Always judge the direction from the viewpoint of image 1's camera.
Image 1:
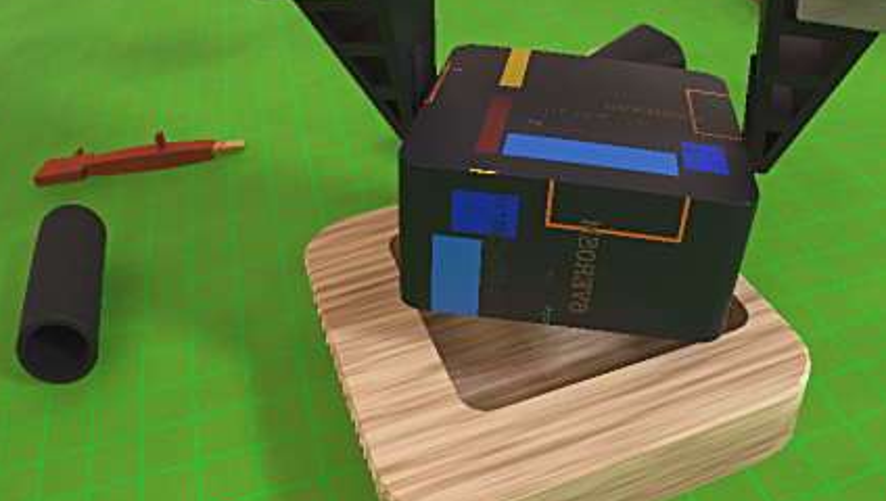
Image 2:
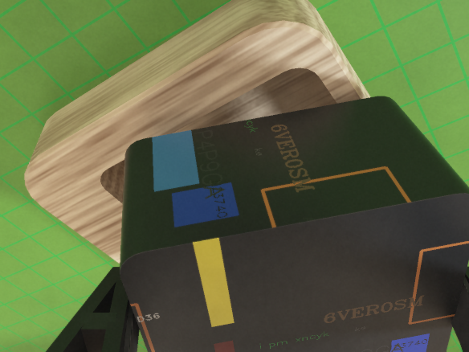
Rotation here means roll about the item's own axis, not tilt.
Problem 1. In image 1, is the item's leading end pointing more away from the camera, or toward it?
away
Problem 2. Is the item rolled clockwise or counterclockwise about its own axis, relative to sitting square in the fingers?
counterclockwise
